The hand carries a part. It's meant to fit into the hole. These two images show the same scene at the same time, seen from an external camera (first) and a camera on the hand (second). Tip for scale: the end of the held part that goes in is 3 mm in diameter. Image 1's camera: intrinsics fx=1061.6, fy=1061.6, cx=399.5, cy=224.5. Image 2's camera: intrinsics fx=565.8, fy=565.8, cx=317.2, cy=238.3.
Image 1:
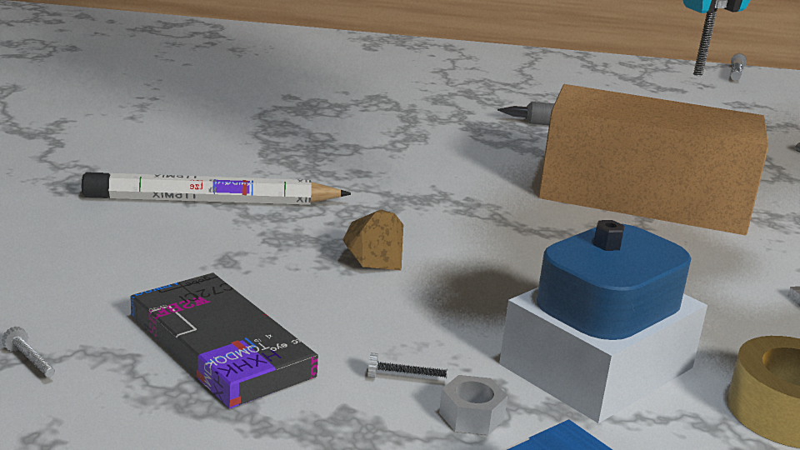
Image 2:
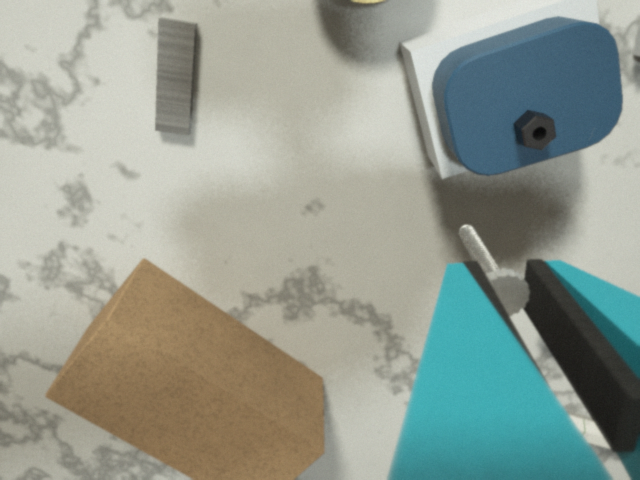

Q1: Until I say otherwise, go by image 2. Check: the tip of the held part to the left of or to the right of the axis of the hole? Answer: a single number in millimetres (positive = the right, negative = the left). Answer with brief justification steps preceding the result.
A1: Tip at (466, 231), hole at (539, 133)
Gap along the axis ≈ 42.9 mm
Pushed straight in, it lands at (425, 160)
Its miss has a component of 111.0 px to the left
Scale that way ≈ 4.03 px/mm
Offset = 111.0 / 4.03 = 27.5 mm
Final answer: -27.5
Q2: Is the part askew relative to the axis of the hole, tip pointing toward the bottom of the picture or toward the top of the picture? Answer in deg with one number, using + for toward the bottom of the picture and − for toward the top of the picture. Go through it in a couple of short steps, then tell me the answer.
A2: Tip at (466, 231)
20 mm back along its center line: (498, 286)
If it were straight, that would be at (498, 287)
The difference has a component of 1.8 px toward the top of the picture
At about 5.84 px/mm, that's 1.8 / 5.84 = 0.3 mm
Its back end leans asin(0.3 / 20) = 1° that way, so its tip points toward the bottom of the picture
Final answer: 1
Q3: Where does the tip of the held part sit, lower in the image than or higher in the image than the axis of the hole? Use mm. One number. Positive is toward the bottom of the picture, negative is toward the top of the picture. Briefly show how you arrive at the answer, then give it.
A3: Tip at (466, 231), hole at (539, 133)
Gap along the axis ≈ 42.9 mm
Pushed straight in, it lands at (425, 160)
Its miss has a component of 26.6 px toward the bottom of the picture
Scale that way ≈ 3.95 px/mm
Offset = 26.6 / 3.95 = 6.7 mm
Final answer: 6.7
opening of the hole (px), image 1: (610, 225)
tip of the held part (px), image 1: (697, 75)
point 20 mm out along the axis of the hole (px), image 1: (622, 162)
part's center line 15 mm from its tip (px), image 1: (708, 25)
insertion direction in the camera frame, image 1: [-0.08, 0.90, 0.42]
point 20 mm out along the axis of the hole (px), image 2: (573, 158)
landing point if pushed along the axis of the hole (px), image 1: (670, 206)
